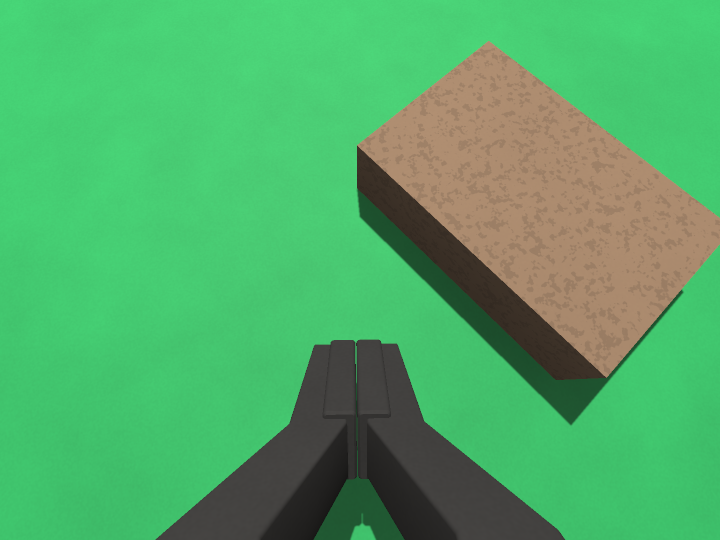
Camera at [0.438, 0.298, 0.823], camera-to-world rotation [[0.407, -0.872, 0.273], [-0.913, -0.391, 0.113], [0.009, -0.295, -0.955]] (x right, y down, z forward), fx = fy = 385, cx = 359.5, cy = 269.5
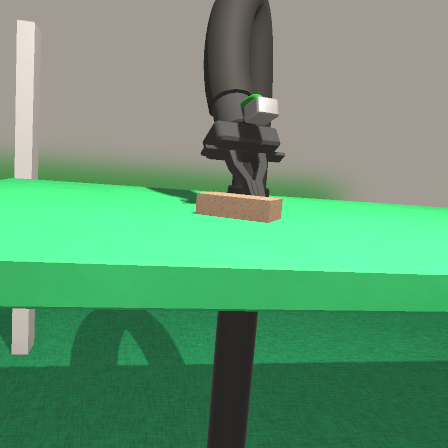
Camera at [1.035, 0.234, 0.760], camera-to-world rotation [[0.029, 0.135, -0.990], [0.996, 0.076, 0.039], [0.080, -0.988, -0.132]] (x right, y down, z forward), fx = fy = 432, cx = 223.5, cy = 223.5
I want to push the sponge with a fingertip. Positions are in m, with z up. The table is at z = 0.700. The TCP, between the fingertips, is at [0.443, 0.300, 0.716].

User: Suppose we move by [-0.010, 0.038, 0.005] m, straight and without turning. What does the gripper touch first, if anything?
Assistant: Nothing

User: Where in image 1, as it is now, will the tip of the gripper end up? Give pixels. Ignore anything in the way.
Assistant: [208, 339]

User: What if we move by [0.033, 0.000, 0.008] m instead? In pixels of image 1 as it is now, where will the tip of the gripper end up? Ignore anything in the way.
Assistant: [405, 252]
